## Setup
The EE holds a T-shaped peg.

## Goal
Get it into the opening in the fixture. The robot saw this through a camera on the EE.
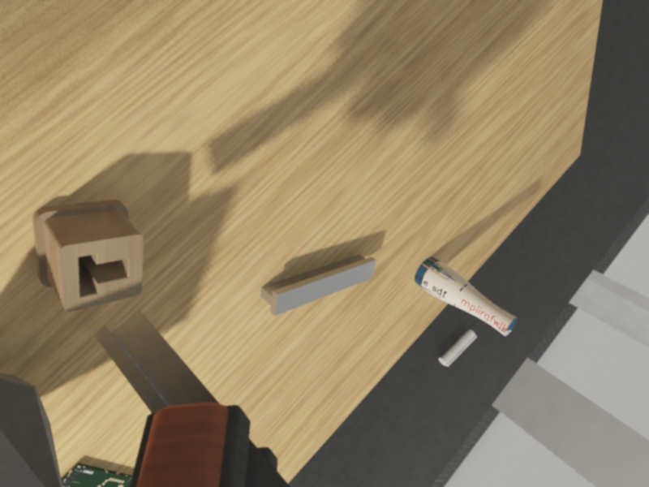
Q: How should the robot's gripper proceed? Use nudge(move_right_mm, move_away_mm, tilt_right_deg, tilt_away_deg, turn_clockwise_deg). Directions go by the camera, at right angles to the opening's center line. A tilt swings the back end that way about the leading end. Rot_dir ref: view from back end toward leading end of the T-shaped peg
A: nudge(3.8, -5.0, -4, -7, 29)
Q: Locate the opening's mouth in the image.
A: [104, 272]
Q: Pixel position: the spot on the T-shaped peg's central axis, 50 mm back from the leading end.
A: [239, 473]
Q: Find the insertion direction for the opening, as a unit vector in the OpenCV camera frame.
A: [-0.64, -0.47, 0.60]
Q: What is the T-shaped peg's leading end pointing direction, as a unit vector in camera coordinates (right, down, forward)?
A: [-0.70, -0.52, 0.49]
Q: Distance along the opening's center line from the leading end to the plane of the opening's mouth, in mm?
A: 18.9 mm
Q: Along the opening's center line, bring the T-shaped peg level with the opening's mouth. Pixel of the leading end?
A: [99, 291]
